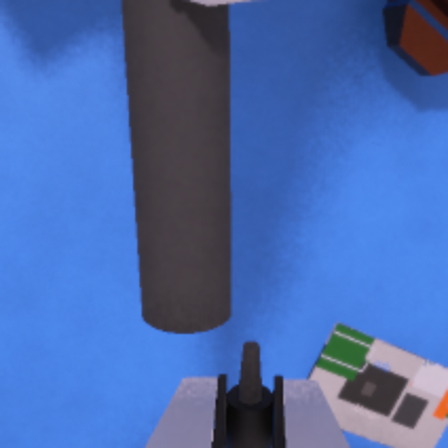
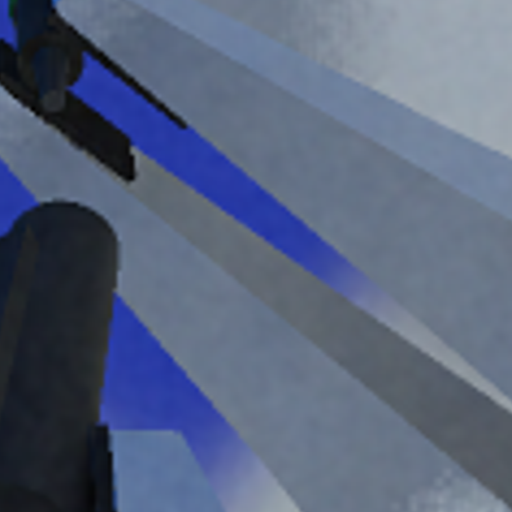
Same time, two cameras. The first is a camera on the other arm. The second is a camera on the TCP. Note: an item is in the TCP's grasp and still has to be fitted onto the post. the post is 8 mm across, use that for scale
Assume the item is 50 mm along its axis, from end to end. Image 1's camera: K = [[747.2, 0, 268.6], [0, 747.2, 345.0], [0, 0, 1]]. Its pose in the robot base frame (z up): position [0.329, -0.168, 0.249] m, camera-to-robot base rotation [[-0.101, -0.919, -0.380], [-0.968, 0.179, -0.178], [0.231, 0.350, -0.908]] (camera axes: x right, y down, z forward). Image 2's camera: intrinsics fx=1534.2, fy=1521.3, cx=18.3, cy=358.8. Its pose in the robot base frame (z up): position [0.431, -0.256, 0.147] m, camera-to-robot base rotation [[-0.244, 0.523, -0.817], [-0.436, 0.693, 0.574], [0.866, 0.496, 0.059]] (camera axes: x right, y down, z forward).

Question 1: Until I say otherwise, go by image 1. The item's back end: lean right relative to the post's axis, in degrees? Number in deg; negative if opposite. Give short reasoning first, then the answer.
Leading end at x=187, y=315
30 mm back along its center line: x=178, y=76
If it were straight, that would be at x=179, y=84
The difference has a component of 2.4 px left
At about 8.99 px/mm, that's 2.4 / 8.99 = 0.3 mm
Its back end leans asin(0.3 / 30) = 1° that way, so its leading end points right
Final answer: -1
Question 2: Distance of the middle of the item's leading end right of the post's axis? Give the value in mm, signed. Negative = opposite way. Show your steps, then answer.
Leading end at x=187, y=315, post at x=251, y=345
Gap along the axis ≈ 10.4 mm
Pushed straight on, it lands at x=189, y=377
Its miss has a component of 62.1 px left
Scale that way ≈ 6.91 px/mm
Offset = 62.1 / 6.91 = 9.0 mm
Final answer: -9.0
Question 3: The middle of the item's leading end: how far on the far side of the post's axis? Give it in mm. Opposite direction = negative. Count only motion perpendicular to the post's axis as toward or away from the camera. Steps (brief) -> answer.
Image 1: leading end at x=187, y=315, post at x=251, y=345
Image 2: leading end at x=62, y=251, post at x=53, y=101
Let g be the gap along the axis, d the offset away from image 1's camera, and s the offset to the right in image 1
s ≈ -9.0 mm
In image 1 it looks 3.8 mm out along the axis: 0.82 g + 0.57 d + 0.03 s = 3.8
In image 2 it looks 15.3 mm out along the axis: 0.43 g - 0.59 d - 0.68 s = 15.3
Solving: g = 10.5 mm, d = -7.9 mm
Final answer: -7.9
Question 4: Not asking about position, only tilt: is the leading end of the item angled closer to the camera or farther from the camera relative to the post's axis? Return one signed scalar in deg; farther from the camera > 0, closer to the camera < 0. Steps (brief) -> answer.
If it were straight, the item would be seen about 57° from end-on
It's seen about 66° from end-on
Its back end leans 66 - 57 = 9° farther from the camera, so its leading end points closer to the camera
Final answer: -9
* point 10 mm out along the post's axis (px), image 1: x=252, y=287
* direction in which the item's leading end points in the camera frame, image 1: [-0.02, 0.89, 0.45]
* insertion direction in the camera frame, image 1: [-0.03, 0.82, 0.57]
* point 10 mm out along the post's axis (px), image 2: x=55, y=145
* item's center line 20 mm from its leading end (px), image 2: x=42, y=347
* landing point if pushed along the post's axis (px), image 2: x=59, y=202
